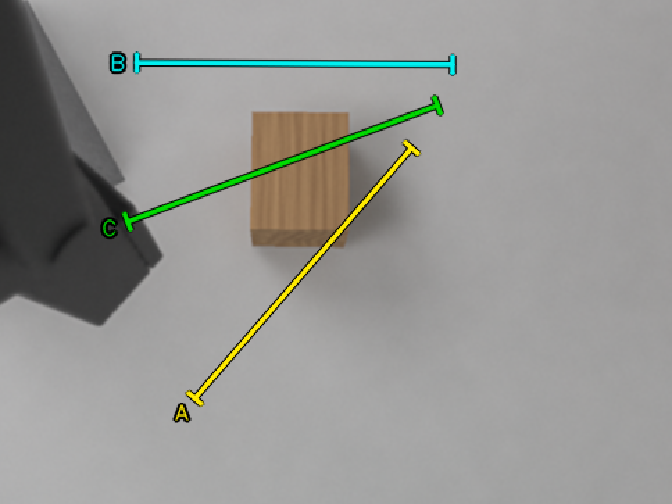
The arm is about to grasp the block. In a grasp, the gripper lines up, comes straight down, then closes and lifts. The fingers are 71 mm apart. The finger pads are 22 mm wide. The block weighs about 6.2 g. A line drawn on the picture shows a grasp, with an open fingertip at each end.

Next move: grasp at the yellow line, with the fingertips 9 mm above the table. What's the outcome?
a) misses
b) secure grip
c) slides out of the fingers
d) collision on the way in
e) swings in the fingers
c
